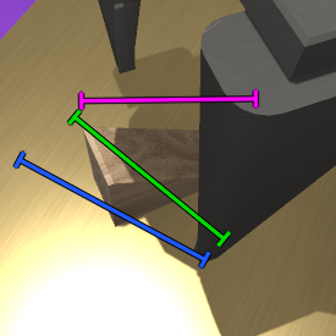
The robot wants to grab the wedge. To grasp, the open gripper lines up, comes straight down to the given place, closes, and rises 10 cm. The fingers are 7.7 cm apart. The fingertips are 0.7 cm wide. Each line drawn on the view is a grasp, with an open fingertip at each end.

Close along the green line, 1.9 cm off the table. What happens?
It's held firmly, and lifts cleanly.
